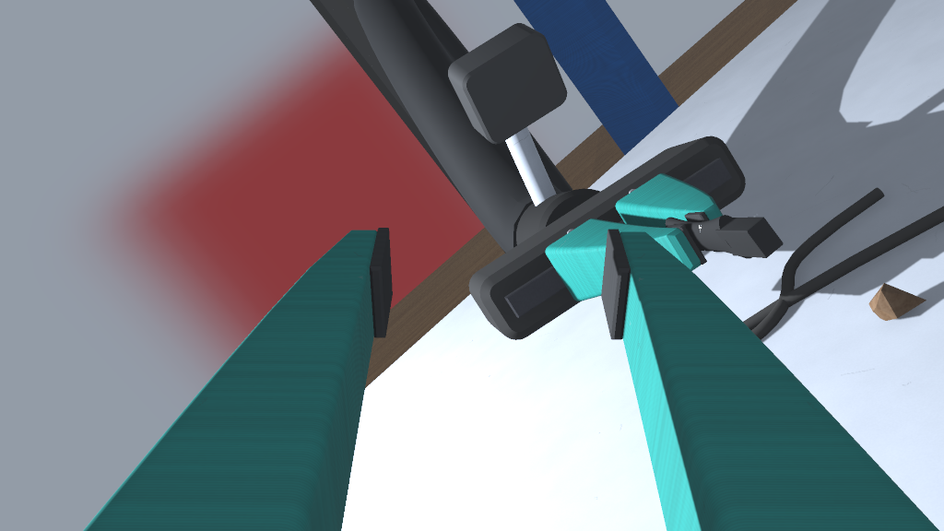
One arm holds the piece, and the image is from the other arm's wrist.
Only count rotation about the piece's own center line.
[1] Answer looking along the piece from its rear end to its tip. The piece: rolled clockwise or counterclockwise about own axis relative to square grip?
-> clockwise
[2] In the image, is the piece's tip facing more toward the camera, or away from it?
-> toward
